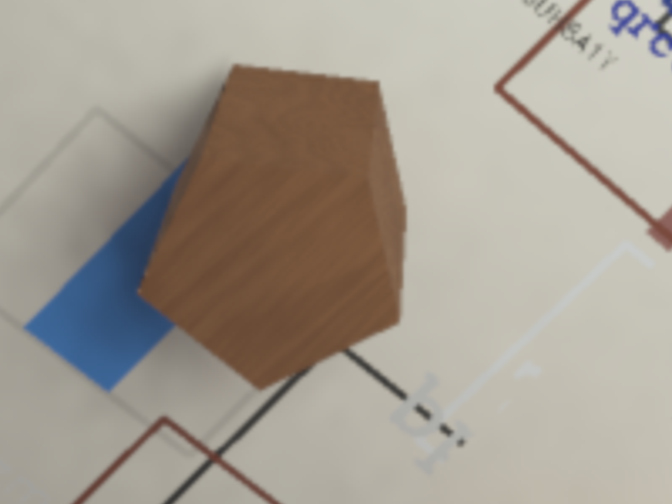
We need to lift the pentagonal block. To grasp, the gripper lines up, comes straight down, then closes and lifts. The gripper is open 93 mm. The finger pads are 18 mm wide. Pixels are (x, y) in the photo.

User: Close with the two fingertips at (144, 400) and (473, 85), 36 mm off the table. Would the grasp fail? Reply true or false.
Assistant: false
